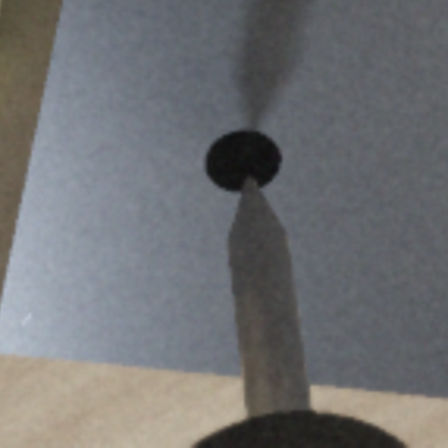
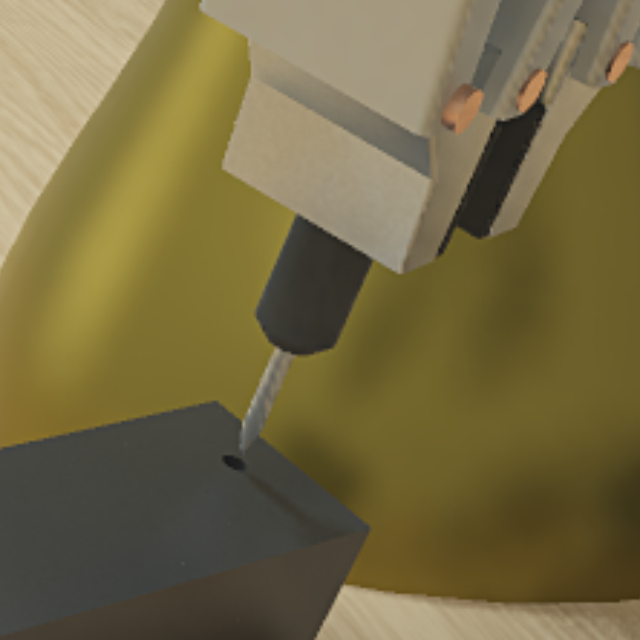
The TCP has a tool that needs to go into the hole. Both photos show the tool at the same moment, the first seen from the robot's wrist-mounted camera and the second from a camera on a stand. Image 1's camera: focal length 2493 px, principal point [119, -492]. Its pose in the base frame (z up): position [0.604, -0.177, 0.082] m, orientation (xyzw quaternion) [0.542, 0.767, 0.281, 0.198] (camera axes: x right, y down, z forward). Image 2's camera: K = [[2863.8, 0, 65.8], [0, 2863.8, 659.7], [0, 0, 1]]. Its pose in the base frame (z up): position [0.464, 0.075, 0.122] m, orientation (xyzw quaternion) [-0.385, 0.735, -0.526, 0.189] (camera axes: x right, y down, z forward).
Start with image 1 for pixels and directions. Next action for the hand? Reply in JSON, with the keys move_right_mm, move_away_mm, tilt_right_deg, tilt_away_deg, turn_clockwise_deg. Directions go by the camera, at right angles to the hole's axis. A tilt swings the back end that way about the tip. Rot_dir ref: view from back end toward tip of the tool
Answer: {"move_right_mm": -0.1, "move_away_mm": 0.2, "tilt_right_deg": 2, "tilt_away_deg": -2, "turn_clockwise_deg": 0}

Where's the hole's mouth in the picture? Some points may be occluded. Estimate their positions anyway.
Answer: [243, 161]

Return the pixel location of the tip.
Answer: [250, 180]

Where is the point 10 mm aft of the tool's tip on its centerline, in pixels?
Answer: [274, 372]

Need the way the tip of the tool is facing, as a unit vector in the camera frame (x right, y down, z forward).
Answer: [-0.04, -0.42, 0.91]

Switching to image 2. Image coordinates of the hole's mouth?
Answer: [234, 463]

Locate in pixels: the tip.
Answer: [240, 454]

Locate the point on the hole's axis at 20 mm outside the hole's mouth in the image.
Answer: [304, 314]

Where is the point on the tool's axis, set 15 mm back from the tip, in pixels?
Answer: [290, 339]

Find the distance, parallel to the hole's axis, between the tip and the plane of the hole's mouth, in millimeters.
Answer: 1 mm

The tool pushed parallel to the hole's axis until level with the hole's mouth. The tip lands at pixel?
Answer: [235, 464]

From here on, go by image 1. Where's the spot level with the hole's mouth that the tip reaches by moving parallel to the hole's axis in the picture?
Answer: [246, 157]

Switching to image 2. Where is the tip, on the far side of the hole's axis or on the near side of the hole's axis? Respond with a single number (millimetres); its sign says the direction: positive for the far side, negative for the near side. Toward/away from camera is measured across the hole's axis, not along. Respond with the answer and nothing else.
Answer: 0

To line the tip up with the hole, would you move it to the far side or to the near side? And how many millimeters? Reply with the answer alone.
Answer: 0 mm

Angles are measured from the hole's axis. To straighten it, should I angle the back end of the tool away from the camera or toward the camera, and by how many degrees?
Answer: Toward the camera, 2 degrees

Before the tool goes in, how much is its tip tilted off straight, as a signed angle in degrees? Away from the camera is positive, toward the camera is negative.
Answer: -2°
